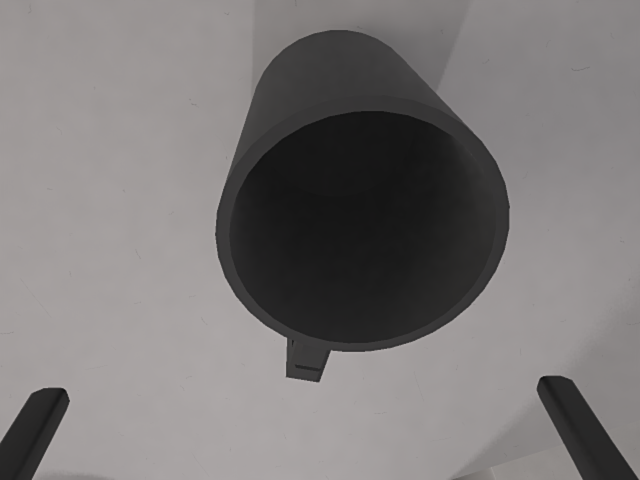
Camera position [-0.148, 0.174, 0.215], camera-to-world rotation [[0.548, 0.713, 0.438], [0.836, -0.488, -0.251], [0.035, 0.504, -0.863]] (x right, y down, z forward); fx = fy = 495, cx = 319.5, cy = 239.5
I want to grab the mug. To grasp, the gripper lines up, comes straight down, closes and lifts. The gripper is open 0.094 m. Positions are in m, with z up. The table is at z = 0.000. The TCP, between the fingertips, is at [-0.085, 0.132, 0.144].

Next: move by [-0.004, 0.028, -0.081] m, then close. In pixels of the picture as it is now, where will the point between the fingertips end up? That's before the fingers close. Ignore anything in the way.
[367, 156]

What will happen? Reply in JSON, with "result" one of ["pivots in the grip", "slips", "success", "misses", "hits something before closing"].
{"result": "success"}
